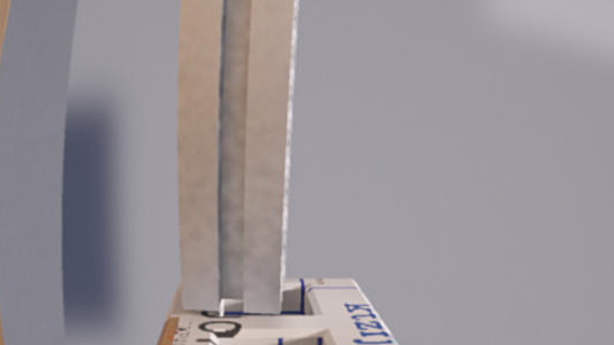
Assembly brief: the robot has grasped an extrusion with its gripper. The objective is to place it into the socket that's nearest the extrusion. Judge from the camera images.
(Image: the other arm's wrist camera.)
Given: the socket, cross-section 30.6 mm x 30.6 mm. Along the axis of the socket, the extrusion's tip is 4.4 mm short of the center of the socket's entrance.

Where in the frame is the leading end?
(237, 290)
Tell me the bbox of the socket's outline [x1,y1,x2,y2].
[219, 284, 316, 313]
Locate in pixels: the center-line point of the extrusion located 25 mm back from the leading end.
(237, 218)
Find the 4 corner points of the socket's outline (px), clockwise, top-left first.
(223, 284), (305, 284), (316, 313), (219, 313)
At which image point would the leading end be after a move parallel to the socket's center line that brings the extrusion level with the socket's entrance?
(237, 303)
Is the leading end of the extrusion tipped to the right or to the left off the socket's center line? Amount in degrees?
0°
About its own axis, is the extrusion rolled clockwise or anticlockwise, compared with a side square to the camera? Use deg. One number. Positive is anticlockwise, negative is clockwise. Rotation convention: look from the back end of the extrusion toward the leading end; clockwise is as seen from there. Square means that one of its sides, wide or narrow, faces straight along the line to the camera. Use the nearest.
-7
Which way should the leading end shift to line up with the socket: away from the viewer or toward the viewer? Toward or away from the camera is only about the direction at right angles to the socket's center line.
away
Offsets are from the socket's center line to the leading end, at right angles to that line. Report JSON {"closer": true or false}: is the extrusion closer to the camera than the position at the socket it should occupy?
{"closer": true}
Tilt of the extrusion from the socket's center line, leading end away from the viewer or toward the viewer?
away
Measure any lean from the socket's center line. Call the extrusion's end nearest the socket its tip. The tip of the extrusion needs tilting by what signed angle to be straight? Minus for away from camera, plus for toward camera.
+7°
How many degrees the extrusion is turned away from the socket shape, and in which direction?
7° clockwise
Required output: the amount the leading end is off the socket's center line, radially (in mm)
11.5 mm
